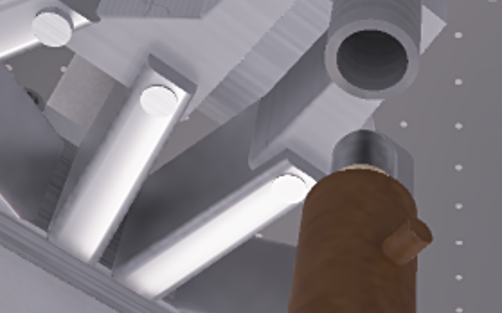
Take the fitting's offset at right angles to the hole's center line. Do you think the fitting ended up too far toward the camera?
No
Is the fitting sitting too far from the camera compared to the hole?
Yes
